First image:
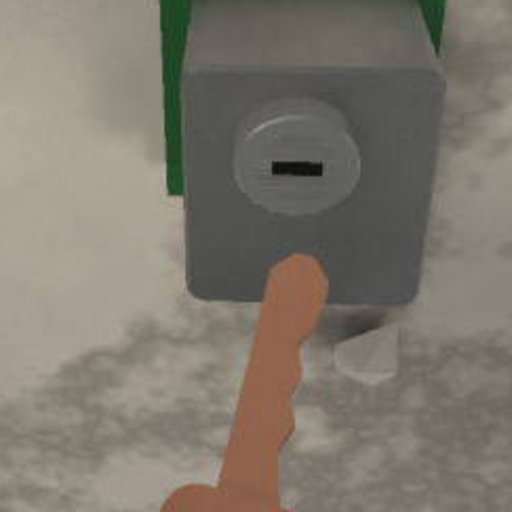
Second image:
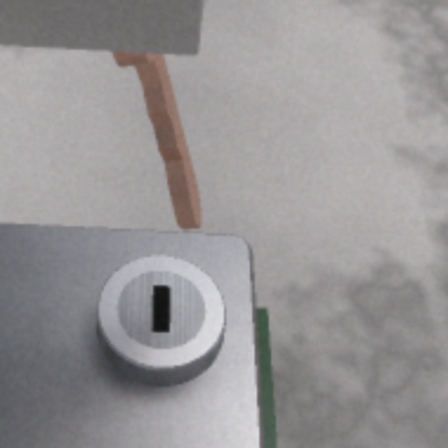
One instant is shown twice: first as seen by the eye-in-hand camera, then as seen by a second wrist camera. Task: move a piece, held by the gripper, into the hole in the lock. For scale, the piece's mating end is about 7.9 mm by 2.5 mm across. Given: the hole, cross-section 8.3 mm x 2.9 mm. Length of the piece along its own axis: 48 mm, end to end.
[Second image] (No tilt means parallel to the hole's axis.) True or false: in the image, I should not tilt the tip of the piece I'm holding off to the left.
False
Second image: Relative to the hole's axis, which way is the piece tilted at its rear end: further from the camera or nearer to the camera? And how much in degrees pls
further, 13 degrees
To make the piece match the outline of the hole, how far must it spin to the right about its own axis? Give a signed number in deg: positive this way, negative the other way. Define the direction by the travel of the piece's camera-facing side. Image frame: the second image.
1
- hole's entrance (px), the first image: [297, 168]
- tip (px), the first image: [304, 259]
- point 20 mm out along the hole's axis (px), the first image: [302, 263]
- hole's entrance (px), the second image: [161, 308]
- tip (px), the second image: [192, 223]
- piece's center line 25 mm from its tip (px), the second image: [151, 71]
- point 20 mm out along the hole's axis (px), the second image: [166, 234]
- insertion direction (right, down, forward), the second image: [0.02, 0.71, 0.71]
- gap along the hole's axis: 23 mm
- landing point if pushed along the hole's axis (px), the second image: [184, 309]
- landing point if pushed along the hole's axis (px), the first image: [297, 151]
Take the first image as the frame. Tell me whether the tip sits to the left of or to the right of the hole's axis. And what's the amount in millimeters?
0 mm
